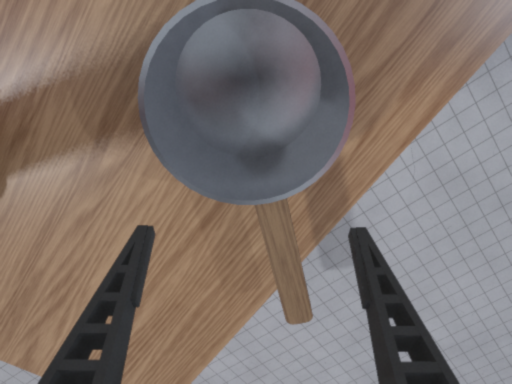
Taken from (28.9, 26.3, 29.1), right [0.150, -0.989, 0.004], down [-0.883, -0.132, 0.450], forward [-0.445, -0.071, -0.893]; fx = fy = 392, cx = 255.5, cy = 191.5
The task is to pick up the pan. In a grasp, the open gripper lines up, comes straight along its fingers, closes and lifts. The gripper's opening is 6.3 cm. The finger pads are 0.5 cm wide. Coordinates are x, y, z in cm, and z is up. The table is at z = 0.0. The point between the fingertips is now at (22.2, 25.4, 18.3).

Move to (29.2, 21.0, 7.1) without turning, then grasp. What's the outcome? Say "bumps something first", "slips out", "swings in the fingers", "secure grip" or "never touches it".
never touches it

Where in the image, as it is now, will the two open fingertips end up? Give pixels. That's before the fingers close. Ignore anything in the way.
(296, 4) and (419, 6)

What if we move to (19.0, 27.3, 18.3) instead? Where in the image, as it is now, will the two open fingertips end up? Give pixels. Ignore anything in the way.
(95, 297) and (271, 299)

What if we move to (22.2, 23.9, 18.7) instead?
(198, 242) and (396, 244)

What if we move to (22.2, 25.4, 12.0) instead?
(185, 157) and (320, 158)

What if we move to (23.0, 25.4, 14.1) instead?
(178, 158) and (331, 160)

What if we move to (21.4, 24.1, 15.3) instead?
(201, 208) and (356, 210)

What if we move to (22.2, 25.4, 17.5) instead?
(159, 216) and (342, 218)

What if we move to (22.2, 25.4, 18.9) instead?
(150, 239) and (352, 241)

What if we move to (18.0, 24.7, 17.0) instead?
(173, 302) and (330, 303)
